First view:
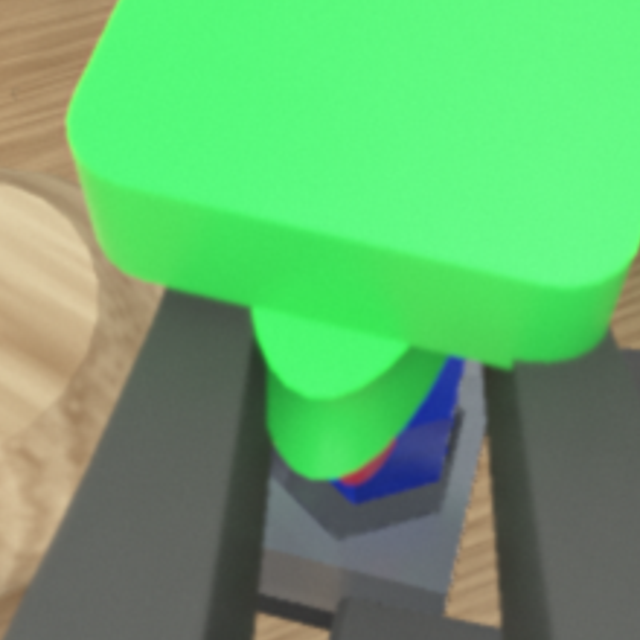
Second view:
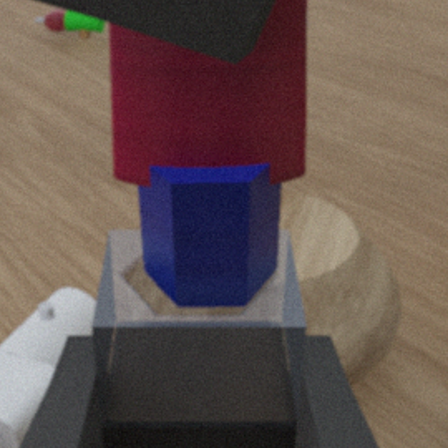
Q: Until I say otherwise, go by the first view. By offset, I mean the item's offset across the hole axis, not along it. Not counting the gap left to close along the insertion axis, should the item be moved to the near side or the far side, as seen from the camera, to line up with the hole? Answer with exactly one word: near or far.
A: near
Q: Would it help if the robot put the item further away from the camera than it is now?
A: No
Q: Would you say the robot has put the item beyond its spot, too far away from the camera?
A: Yes
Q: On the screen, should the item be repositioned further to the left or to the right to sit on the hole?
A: It should be repositioned further to the left.
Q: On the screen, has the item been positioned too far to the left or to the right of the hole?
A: It has been positioned too far to the right.
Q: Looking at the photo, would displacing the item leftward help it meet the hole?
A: Yes
